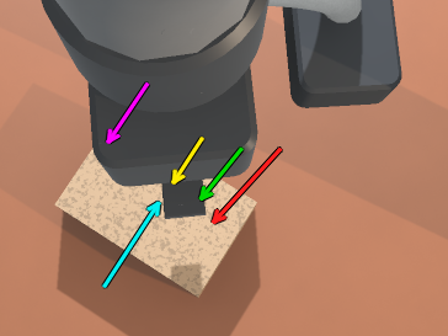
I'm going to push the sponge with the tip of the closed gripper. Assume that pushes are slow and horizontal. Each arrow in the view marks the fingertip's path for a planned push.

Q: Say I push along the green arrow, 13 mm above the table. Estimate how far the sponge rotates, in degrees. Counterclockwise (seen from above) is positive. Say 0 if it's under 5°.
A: -15
